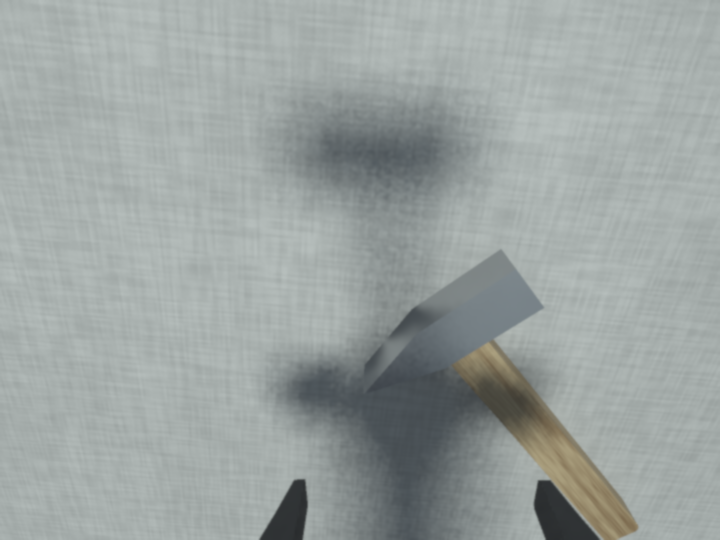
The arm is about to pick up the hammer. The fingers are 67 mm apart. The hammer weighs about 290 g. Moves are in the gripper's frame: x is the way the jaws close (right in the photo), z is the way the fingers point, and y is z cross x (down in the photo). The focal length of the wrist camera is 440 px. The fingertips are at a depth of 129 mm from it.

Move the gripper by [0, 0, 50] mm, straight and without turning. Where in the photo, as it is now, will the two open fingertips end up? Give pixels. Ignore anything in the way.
[323, 383] and [492, 383]

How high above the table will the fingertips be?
41 mm

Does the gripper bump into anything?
No.

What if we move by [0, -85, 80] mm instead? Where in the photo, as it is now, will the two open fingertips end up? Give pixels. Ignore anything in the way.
[318, 154] and [494, 151]

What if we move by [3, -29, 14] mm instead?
[314, 382] and [542, 381]

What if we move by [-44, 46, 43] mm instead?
[227, 479] and [382, 479]

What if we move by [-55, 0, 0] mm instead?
[123, 490] and [346, 491]
